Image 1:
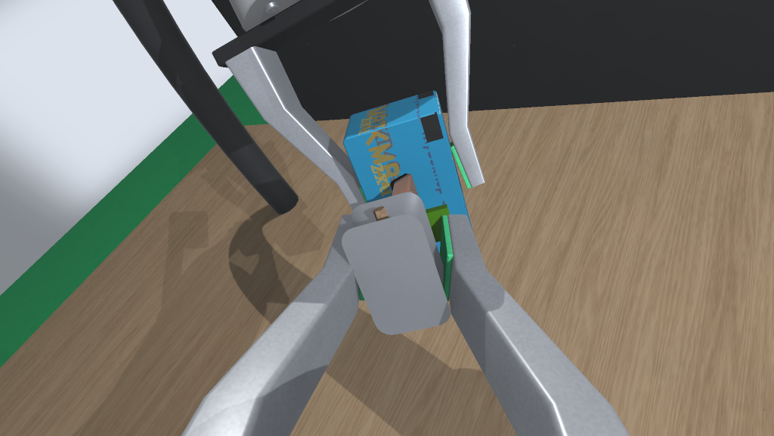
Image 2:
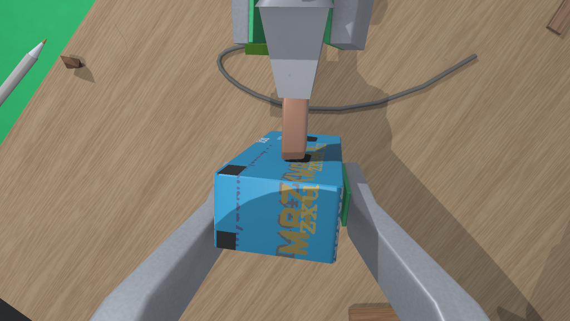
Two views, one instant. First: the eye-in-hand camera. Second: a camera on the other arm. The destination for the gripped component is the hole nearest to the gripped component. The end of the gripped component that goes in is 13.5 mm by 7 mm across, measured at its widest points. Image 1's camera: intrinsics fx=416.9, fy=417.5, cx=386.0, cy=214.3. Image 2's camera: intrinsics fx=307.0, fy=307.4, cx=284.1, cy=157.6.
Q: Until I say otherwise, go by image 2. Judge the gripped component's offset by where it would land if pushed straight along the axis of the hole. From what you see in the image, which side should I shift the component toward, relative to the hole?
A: The right

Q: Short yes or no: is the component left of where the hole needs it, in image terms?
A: Yes

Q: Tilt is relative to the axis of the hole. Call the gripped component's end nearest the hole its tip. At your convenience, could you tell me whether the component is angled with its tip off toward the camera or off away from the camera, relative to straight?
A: Away

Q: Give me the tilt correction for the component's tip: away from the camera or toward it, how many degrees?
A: Toward the camera, 11°

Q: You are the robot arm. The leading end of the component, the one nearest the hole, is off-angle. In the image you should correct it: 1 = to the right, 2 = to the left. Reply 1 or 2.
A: 2
